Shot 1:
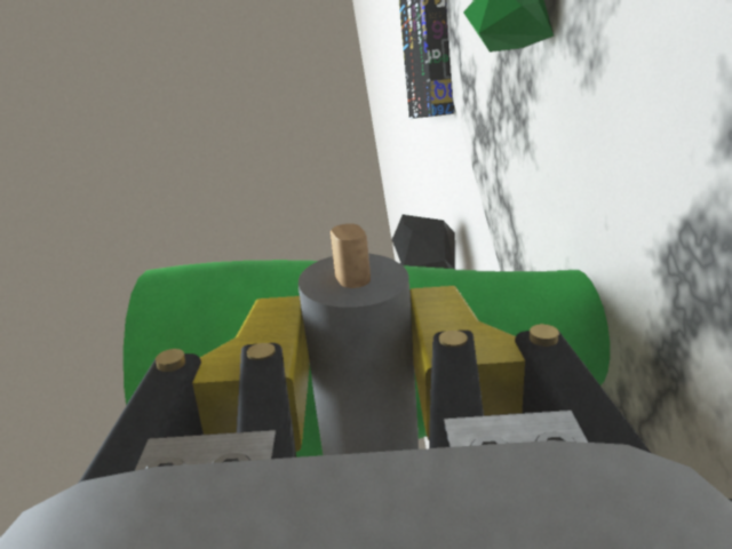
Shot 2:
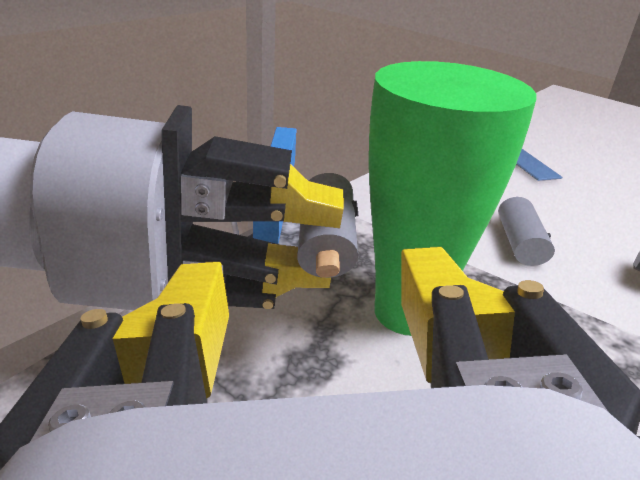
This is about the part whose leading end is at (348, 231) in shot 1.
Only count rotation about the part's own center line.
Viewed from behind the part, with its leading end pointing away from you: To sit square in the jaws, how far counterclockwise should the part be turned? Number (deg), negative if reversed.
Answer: 16
